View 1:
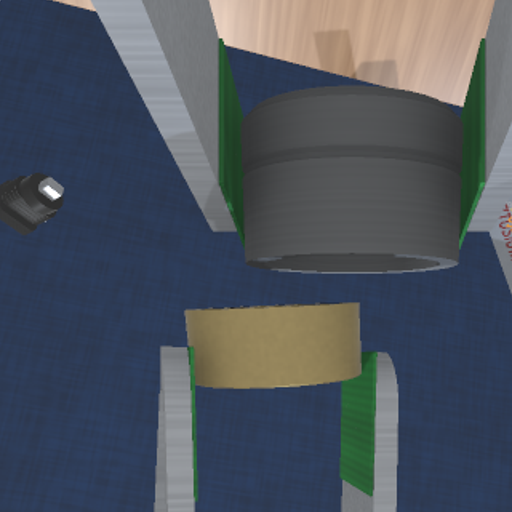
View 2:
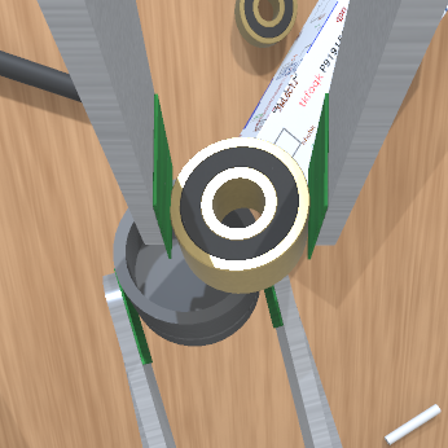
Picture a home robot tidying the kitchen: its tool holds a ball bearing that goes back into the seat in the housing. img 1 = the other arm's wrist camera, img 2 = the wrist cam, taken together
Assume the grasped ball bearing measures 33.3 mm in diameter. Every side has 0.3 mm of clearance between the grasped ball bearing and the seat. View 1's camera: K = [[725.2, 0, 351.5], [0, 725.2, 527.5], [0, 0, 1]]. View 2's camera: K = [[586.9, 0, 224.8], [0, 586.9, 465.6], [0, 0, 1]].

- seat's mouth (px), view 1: [352, 264]
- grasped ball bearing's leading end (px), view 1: [272, 306]
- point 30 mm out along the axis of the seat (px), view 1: [352, 420]
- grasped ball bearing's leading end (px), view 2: [242, 231]
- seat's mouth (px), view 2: [186, 250]
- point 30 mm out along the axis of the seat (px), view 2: [171, 194]
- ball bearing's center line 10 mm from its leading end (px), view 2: [239, 211]
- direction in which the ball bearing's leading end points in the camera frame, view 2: [0.10, 0.09, 0.99]
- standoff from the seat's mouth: 8 mm
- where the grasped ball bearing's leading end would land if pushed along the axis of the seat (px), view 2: [243, 244]
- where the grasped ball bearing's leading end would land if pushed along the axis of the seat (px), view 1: [271, 263]
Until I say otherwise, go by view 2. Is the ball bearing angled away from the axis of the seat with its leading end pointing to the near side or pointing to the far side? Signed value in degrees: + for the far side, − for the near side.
-3
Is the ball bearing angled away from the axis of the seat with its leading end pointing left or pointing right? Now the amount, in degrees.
right, 3°
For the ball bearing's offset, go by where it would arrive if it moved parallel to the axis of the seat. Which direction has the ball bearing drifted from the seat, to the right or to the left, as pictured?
It has drifted to the right.
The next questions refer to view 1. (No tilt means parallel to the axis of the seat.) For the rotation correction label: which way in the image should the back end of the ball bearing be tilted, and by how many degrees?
Left, 2°
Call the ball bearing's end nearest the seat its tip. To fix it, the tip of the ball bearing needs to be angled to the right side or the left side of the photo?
It needs to be angled to the right side.
